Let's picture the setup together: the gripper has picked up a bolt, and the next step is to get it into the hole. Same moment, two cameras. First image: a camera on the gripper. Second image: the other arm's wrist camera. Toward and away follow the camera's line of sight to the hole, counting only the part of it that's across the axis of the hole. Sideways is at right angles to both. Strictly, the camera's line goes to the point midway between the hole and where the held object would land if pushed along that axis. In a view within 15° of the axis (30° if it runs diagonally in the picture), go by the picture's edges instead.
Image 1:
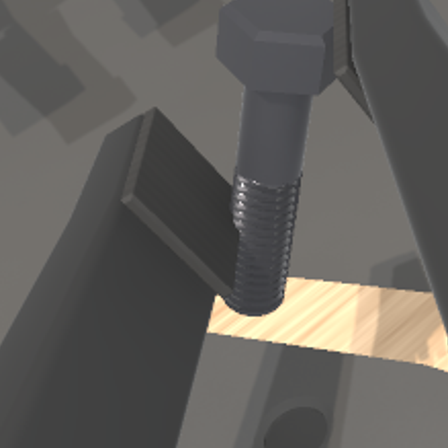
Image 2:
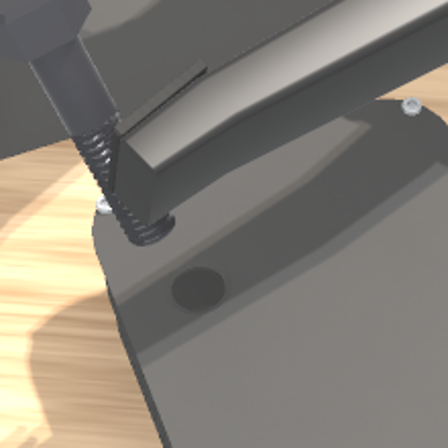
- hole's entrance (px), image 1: (293, 430)
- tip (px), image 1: (252, 295)
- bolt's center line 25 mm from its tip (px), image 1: (269, 166)
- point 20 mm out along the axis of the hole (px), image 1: (252, 347)
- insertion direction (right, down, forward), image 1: [0.27, 0.82, 0.51]
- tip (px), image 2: (153, 230)
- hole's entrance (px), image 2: (198, 286)
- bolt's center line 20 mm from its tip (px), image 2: (104, 142)
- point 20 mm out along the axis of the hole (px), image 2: (185, 223)
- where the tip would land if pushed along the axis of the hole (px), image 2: (170, 305)
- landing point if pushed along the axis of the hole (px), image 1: (299, 395)

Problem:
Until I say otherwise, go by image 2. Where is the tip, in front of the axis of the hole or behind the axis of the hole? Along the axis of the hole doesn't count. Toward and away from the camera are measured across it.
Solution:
in front

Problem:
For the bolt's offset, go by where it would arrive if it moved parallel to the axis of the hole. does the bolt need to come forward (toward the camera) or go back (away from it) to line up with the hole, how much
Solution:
back, 3.3 mm

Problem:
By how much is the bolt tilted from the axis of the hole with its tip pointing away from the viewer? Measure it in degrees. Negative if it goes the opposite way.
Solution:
-20

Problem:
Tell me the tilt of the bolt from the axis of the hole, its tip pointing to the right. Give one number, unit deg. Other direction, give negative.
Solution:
14
